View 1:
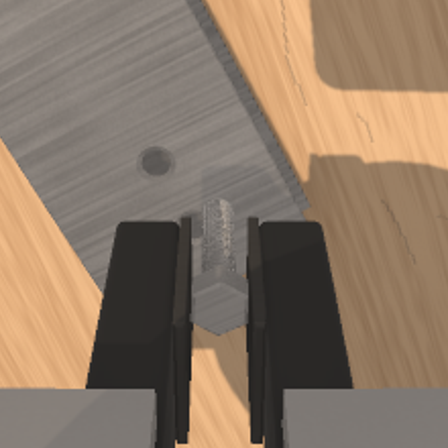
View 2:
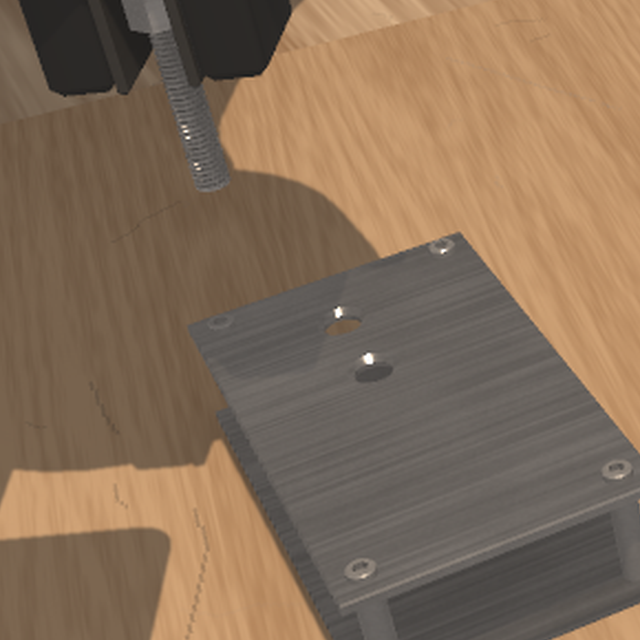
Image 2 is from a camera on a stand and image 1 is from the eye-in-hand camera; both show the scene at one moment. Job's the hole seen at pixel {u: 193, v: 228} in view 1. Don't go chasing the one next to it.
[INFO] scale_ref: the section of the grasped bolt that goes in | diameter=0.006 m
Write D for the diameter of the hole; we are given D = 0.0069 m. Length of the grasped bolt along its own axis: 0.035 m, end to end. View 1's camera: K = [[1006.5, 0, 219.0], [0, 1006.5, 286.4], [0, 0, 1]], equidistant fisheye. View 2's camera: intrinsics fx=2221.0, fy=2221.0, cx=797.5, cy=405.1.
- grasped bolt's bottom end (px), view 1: (218, 211)
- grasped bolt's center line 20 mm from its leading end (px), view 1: (218, 264)
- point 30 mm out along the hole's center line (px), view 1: (190, 290)
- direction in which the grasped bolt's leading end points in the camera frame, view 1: [-0.01, -0.54, 0.84]
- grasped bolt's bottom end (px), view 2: (213, 183)
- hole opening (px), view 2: (341, 320)
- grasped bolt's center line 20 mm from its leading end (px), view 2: (179, 72)
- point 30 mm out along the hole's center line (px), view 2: (301, 178)
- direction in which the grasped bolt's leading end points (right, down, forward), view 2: [0.13, 0.83, 0.54]
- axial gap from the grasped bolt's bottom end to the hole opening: 45 mm
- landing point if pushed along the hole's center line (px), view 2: (281, 405)
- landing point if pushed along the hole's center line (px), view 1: (218, 127)
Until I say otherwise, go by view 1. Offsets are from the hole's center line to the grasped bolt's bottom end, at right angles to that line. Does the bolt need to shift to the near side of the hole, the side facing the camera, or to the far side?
far
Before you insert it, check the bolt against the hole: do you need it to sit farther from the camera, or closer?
Farther
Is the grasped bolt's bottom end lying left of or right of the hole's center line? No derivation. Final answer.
right
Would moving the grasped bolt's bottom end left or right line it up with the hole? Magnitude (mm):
5 mm left
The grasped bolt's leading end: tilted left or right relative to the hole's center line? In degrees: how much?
0.6° left
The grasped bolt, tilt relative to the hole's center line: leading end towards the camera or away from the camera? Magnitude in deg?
2.1° towards
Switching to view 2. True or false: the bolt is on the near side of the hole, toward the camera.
True
